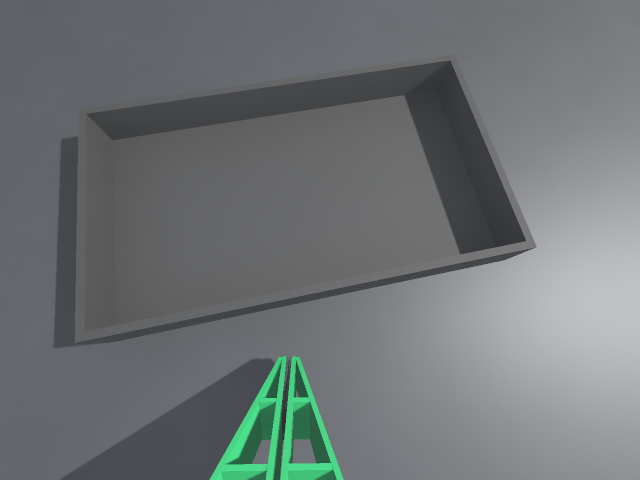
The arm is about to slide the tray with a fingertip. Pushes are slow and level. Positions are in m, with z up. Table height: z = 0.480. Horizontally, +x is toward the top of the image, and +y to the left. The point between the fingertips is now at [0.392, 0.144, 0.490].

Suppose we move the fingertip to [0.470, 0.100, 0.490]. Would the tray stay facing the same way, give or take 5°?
No.

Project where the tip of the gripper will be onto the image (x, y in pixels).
[373, 221]

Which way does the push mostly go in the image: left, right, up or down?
up

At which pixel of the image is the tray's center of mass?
[297, 191]

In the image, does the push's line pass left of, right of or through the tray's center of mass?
Right of it

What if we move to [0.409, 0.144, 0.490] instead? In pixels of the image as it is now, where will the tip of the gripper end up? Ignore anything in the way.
[290, 336]
